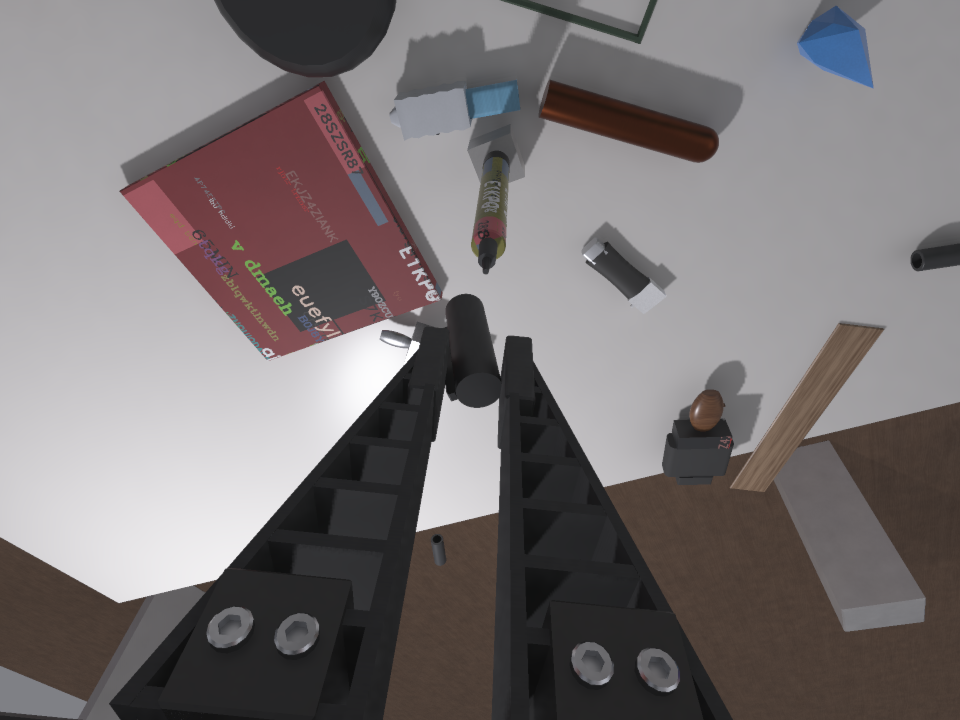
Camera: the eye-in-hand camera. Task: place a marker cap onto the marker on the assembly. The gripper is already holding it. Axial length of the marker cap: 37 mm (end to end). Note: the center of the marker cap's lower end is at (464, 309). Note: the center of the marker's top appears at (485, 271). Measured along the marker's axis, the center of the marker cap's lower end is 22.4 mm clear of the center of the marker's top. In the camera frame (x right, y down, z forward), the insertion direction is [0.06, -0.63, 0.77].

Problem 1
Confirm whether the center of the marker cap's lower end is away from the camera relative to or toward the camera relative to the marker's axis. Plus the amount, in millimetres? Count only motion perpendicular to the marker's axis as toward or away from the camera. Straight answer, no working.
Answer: away, 1.3 mm

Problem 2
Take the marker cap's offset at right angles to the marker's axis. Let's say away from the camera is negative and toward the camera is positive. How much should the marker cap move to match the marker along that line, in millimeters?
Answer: +1.3 mm

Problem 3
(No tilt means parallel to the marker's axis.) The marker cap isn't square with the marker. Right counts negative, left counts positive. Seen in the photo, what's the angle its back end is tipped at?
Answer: -10.4°

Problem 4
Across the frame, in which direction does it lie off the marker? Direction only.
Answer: left

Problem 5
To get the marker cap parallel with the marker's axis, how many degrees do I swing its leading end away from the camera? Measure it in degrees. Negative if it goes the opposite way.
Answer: -1.5

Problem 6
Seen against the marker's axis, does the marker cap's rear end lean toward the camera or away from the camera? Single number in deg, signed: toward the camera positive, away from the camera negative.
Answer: +1.5
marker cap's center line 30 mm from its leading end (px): (476, 372)
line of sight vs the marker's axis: 29.7°
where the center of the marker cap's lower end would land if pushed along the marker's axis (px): (469, 273)
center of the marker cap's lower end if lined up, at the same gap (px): (482, 308)
